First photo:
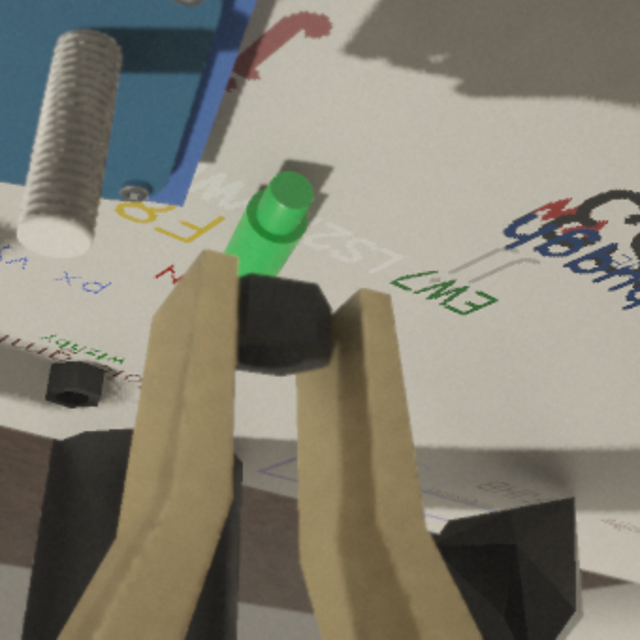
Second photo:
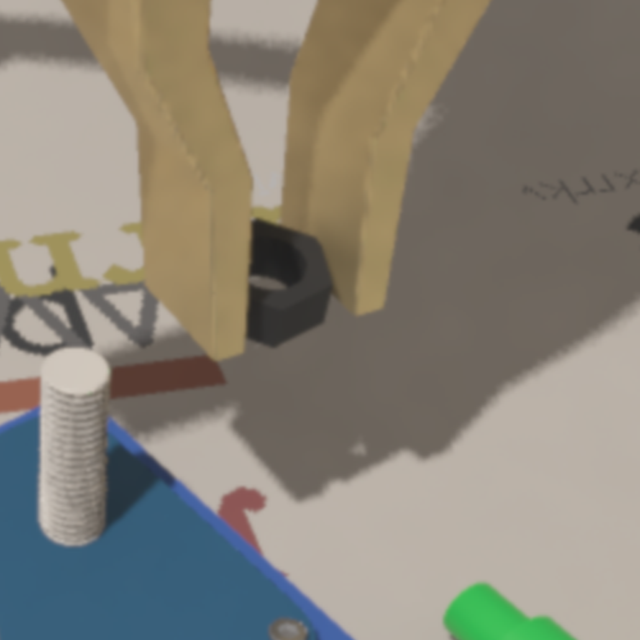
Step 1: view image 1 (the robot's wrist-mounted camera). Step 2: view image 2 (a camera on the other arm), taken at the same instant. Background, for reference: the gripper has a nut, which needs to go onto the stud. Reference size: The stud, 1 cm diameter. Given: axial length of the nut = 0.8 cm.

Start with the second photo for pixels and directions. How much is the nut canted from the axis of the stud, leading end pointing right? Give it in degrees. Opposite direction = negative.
-4
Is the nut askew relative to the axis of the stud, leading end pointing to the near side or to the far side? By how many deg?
Far side, 6°
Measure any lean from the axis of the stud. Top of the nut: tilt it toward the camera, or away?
Away
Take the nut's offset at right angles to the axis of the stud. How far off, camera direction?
16.2 mm too far from the camera.
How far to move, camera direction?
16.2 mm toward the camera.
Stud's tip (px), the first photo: (54, 240)
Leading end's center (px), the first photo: (269, 297)
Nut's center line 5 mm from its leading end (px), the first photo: (266, 331)
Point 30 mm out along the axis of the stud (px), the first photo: (11, 478)
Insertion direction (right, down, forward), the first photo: [0.02, -0.82, 0.56]
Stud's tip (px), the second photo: (75, 368)
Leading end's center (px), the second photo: (260, 302)
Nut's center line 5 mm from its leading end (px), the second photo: (265, 279)
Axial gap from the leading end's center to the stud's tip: 0.0011 m
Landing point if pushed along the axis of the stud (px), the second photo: (260, 308)
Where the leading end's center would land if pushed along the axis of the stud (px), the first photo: (269, 289)
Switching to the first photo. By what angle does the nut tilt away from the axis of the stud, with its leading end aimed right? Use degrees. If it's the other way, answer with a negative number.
2
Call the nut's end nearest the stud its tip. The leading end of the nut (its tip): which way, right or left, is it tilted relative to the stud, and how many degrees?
Right, 2°
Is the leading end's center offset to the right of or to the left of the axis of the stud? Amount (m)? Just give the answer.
Right, 0.0289 m
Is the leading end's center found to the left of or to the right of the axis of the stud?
Right
